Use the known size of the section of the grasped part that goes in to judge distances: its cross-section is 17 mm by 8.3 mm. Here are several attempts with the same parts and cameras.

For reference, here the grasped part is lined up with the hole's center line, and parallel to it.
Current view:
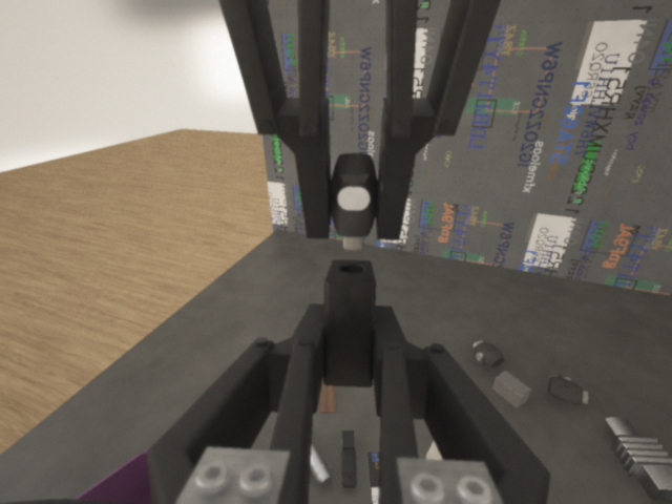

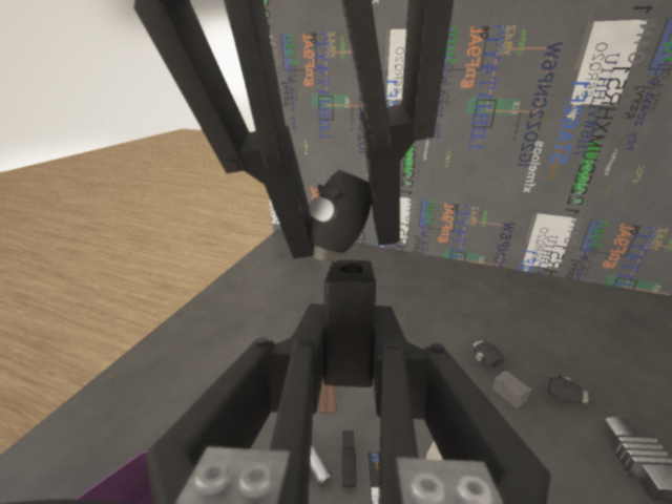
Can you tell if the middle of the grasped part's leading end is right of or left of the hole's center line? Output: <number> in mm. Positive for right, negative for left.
-13.3
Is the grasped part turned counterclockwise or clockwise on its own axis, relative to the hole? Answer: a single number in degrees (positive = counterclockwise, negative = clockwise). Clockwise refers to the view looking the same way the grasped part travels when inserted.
-29.8
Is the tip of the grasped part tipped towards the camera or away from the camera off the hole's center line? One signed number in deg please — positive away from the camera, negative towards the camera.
0.2

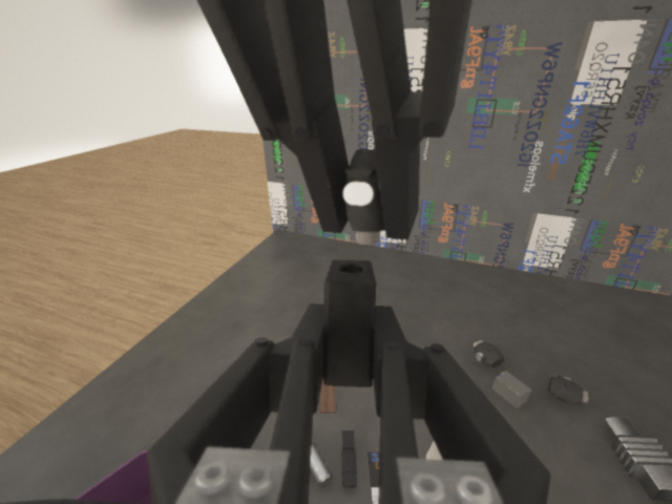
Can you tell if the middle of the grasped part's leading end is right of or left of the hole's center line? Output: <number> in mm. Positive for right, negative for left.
7.2
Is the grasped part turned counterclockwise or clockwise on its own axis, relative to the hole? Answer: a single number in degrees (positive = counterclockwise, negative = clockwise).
-20.4
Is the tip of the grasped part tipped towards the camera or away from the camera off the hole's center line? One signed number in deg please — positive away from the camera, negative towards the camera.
0.7

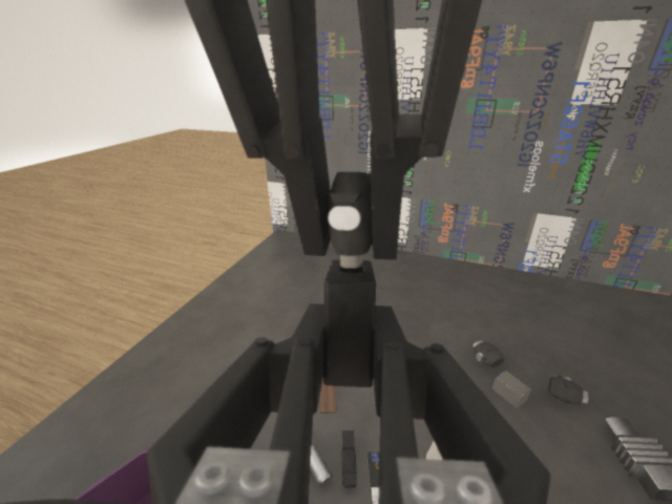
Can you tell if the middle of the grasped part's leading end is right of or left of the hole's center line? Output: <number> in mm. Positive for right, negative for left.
-0.2
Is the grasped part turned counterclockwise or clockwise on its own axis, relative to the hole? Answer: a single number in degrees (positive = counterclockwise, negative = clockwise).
-11.4
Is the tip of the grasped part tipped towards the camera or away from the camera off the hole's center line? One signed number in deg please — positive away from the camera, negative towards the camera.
0.7

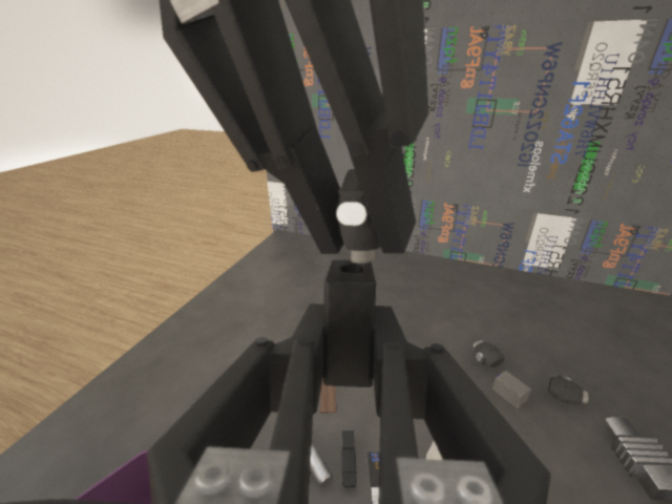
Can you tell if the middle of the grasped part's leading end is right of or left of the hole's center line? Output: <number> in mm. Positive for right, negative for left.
4.9
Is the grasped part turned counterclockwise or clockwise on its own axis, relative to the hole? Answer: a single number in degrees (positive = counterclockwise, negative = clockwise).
-19.5
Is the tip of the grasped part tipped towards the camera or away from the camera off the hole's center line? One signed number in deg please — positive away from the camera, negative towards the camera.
0.0

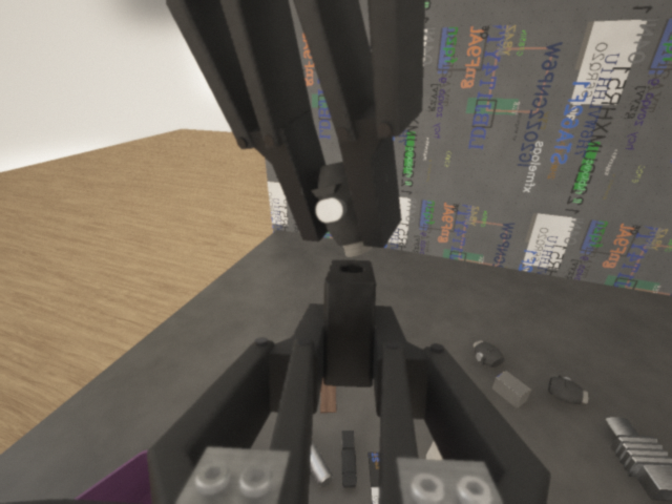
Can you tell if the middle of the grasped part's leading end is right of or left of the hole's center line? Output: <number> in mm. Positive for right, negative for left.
3.2
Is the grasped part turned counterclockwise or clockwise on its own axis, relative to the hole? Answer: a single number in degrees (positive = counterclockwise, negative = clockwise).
-28.3

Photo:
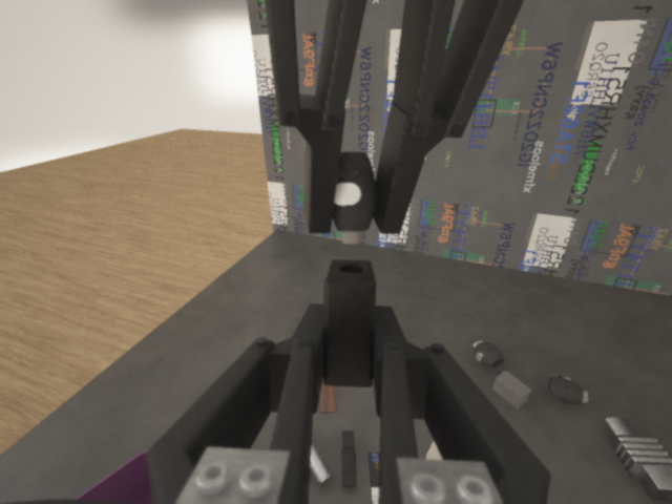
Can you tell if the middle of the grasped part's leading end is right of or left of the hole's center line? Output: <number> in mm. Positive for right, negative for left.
0.1
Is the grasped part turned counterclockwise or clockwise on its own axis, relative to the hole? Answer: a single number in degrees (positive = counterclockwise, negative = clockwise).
-9.6
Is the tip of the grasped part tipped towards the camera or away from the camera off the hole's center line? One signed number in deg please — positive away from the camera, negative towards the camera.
-2.0

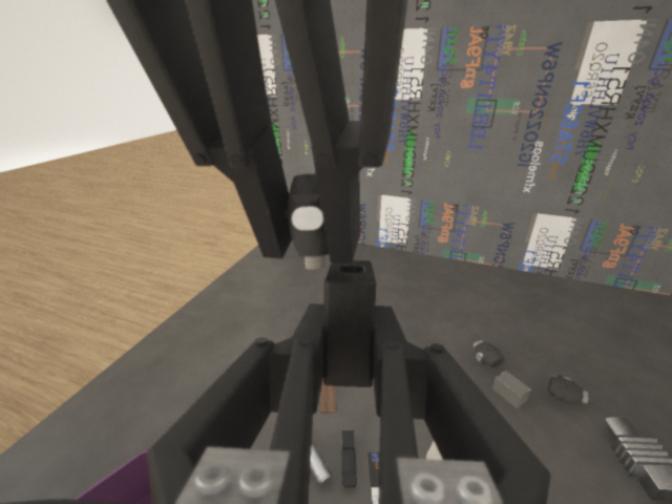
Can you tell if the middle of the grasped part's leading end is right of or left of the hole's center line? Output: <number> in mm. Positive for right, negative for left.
-16.9
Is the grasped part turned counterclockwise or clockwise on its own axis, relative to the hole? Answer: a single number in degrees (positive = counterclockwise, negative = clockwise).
0.2
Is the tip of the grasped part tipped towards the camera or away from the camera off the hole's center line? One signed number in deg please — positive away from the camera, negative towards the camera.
-3.6
